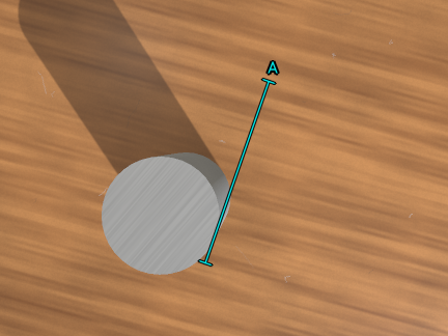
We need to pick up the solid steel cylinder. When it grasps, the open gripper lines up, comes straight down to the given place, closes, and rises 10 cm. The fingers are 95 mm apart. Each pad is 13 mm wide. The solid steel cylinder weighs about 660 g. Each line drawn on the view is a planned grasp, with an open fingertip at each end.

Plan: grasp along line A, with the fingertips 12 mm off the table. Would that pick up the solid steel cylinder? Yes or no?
No
